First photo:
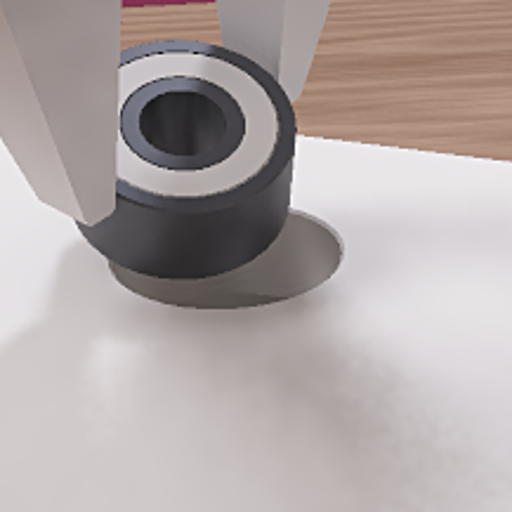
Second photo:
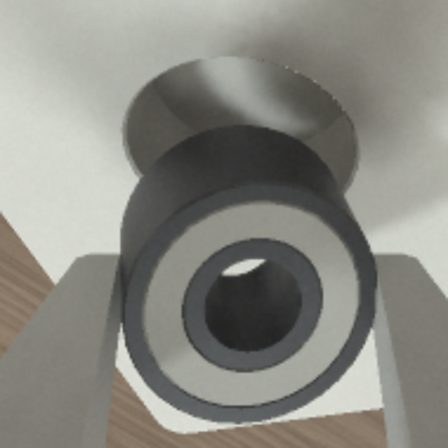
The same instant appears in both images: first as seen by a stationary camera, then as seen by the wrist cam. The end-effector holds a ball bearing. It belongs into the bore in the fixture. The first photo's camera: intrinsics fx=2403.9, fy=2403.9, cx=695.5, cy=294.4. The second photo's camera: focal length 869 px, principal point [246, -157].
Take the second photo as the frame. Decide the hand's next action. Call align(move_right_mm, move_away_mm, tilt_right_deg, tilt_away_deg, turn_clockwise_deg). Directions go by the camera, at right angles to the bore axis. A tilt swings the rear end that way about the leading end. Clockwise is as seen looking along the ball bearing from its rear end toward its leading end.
align(-0.8, -6.6, -13, 23, 0)
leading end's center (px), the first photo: [180, 192]
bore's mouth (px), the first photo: [227, 253]
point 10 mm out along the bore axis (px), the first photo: [222, 172]
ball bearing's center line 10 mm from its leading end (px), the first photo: [182, 134]
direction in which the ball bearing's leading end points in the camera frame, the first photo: [-0.19, 0.59, 0.79]
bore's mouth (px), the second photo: [239, 148]
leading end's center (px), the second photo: [234, 234]
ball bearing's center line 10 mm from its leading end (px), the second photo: [249, 292]
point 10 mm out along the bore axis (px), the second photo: [227, 227]
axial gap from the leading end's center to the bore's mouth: 6 mm
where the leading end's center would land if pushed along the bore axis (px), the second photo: [240, 191]
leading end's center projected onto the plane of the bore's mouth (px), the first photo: [183, 236]

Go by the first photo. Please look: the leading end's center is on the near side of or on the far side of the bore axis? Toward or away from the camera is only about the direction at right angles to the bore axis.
far side
